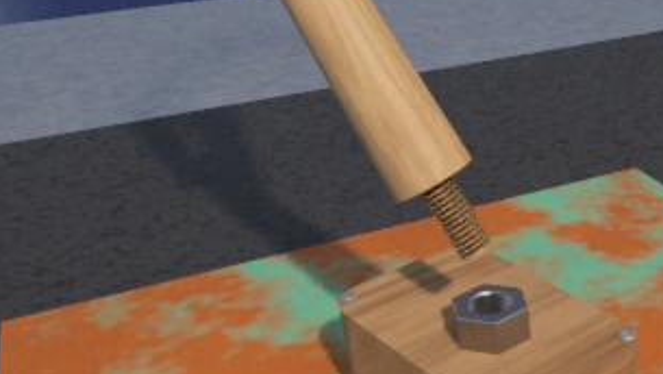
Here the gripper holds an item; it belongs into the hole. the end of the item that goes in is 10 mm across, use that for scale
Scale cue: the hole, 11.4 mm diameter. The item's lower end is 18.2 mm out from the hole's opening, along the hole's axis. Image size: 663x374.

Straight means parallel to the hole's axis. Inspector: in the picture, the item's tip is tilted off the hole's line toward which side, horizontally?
Right
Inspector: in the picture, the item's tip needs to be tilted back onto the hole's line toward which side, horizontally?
Left
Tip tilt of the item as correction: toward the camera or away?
As correction, the tip should be tilted 14° away from the camera.
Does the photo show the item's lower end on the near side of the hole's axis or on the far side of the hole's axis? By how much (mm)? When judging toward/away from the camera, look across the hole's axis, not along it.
Near side, 3.4 mm
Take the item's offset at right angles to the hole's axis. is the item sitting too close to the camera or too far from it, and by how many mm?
too close to the camera, 3.4 mm
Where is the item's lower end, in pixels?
[477, 251]
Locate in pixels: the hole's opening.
[489, 302]
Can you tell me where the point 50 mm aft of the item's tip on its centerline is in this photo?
[378, 87]
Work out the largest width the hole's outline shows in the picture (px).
41 px
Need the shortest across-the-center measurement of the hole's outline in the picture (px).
21 px
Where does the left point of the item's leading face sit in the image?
[461, 260]
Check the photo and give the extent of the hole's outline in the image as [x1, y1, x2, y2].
[469, 292, 510, 312]
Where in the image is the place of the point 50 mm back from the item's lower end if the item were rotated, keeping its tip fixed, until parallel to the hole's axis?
[460, 70]
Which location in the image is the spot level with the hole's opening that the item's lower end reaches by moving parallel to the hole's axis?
[482, 309]
